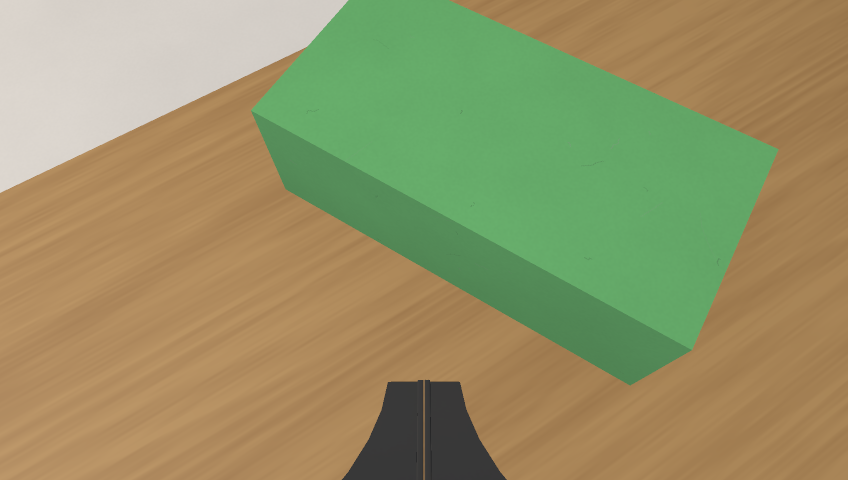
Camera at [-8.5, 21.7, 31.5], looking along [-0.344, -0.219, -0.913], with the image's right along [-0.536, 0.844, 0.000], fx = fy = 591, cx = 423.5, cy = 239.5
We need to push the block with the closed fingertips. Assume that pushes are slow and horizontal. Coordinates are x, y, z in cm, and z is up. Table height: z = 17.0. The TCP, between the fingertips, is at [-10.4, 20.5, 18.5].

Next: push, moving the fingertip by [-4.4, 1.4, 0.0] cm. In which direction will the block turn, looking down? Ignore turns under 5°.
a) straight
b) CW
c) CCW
c

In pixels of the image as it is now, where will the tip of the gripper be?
[573, 264]

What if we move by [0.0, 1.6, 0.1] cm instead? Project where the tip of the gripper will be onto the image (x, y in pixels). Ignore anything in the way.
[488, 431]

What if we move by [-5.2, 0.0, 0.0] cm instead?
[537, 209]

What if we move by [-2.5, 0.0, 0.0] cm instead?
[482, 297]

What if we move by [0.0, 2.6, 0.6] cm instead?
[534, 456]

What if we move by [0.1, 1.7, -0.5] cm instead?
[487, 441]
